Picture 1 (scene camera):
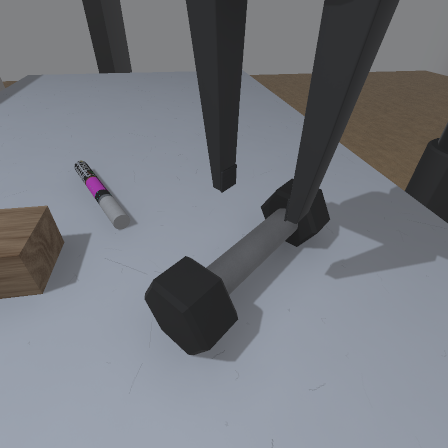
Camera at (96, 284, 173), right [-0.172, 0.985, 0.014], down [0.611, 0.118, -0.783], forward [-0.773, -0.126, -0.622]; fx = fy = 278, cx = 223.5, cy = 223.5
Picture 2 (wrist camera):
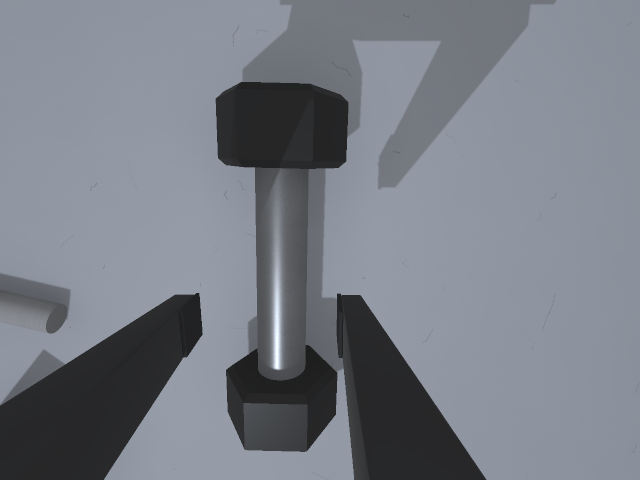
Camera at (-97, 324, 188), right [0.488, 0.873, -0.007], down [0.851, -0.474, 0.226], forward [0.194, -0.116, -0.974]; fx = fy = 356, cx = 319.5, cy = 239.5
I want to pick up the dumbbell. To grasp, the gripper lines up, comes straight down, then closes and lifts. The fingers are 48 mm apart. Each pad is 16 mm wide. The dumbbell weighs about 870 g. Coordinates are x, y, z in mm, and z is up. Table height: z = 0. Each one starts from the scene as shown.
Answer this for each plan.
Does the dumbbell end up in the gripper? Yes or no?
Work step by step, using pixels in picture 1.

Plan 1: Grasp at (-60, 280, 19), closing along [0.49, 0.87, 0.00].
Open fingertips: (225, 242) and (276, 270)
Their height above the table: 19 mm
Way in: clear.
The fingers overlap it by 18 mm from their tips.
Width at the pads: 24 mm
Once gripped, the pads press on it head-on.
Weight: about 870 g
Center of mass: (251, 250), 0 mm horizontally from the middle of where it's gripped
The pads can hold that.
Answer: Yes

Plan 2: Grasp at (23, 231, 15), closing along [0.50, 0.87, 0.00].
Open fingertips: (126, 325) and (179, 377)
Their height above the table: 15 mm
Way in: clear.
Between the pads: nothing. They close 7 mm to the side of it.
Answer: No

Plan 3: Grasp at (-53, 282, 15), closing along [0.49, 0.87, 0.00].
Open fingertips: (226, 251) and (278, 281)
Their height above the table: 15 mm
Way in: clear.
The fingers overlap it by 22 mm from their tips.
Width at the pads: 23 mm
Once gripped, the pads press on it head-on.
Weight: about 870 g
Center of mass: (251, 250), 5 mm horizontally from the middle of where it's gripped
The pads can hold that.
Answer: Yes
